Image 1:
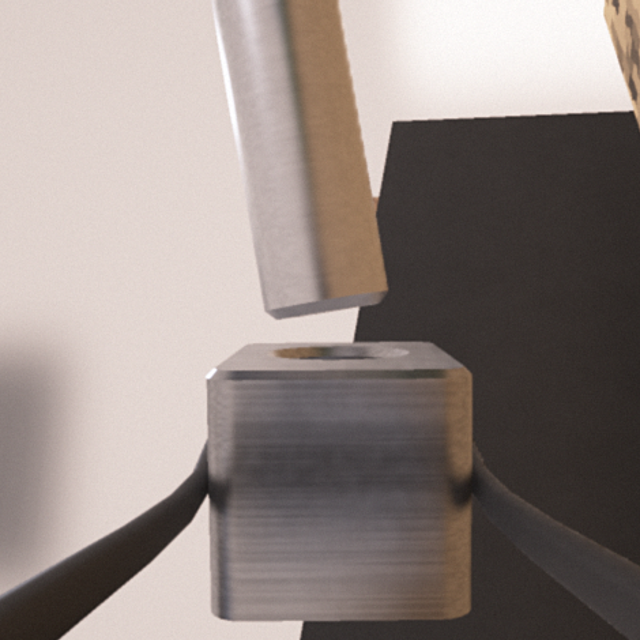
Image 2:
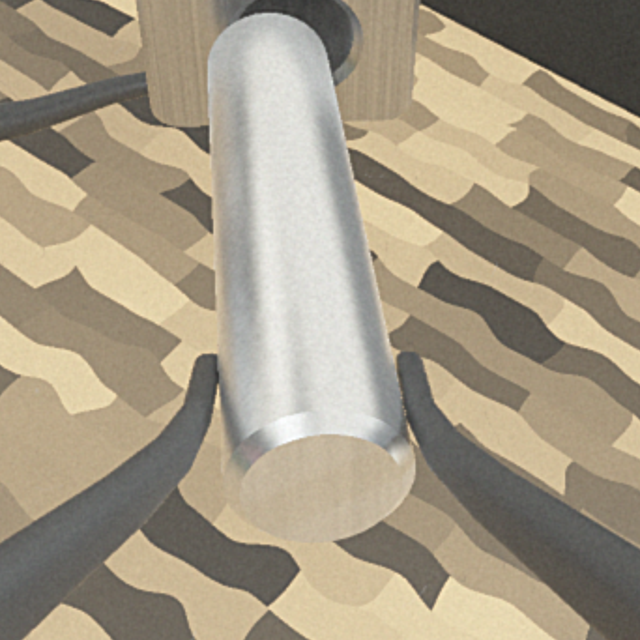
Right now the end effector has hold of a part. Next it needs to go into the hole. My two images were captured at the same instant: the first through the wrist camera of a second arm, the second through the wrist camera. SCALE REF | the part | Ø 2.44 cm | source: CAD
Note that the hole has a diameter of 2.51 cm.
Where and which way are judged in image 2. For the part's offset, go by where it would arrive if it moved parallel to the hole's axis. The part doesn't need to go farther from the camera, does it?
Yes, it does.
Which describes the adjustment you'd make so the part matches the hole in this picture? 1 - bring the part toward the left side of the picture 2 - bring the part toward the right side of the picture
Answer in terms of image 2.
2
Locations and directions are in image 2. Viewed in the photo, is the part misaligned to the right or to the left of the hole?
Left
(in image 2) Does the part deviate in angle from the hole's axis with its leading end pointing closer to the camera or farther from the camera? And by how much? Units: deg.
9° farther
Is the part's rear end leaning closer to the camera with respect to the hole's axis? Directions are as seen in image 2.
yes
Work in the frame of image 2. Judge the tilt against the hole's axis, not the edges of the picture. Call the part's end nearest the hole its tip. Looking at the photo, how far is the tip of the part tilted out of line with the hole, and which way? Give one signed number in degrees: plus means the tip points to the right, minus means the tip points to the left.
-3°
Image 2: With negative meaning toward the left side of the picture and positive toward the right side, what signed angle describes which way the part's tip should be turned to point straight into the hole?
+3°
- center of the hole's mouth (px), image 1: (337, 352)
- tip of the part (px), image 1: (328, 311)
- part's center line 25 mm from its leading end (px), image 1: (306, 184)
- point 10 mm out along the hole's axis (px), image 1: (336, 302)
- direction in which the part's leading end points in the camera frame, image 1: [0.17, 0.99, 0.01]
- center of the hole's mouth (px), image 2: (294, 44)
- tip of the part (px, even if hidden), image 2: (267, 63)
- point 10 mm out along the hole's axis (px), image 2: (295, 73)
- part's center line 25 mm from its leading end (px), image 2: (275, 128)
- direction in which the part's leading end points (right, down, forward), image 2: [-0.10, -0.60, 0.80]
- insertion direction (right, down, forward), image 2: [-0.04, -0.72, 0.69]
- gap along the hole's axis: 8.5 mm
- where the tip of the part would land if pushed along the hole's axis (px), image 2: (267, 38)
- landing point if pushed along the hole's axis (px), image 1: (328, 355)
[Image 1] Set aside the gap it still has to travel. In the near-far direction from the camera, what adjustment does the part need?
Move it farther from the camera.
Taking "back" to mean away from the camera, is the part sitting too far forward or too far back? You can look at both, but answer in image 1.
too far forward
